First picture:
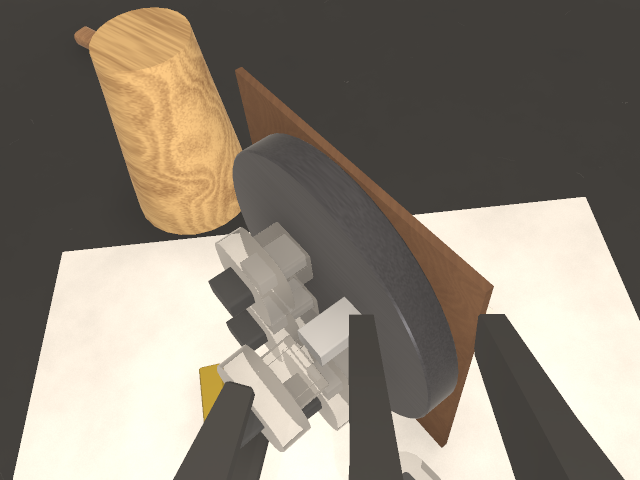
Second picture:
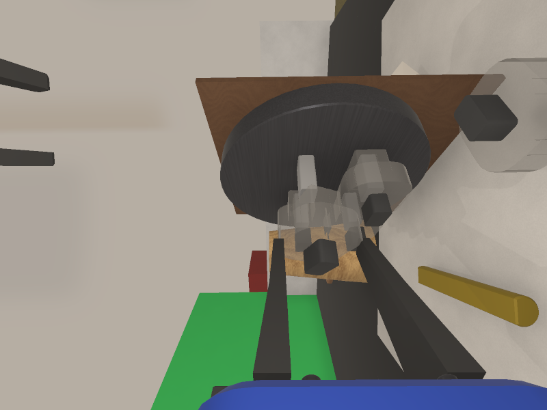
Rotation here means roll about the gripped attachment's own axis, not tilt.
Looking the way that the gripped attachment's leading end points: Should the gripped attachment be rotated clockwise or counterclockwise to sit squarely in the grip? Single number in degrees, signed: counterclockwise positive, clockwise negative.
22

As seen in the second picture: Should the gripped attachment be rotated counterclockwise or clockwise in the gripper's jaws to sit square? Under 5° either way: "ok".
counterclockwise

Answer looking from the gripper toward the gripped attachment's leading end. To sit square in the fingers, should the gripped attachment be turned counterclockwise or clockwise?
counterclockwise

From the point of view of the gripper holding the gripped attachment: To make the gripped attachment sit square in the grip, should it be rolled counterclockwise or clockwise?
counterclockwise
